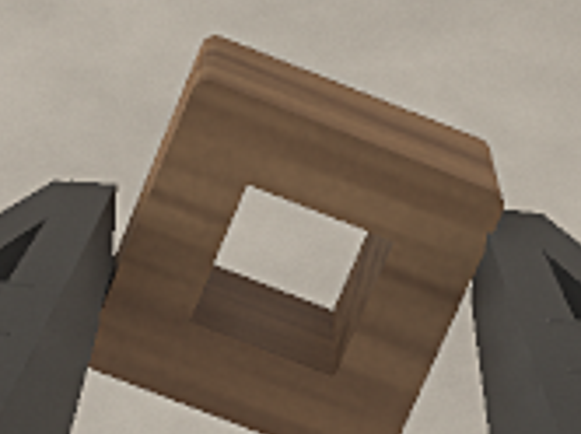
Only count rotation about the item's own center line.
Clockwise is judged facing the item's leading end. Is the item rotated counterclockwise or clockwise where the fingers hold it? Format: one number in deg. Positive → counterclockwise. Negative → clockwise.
19
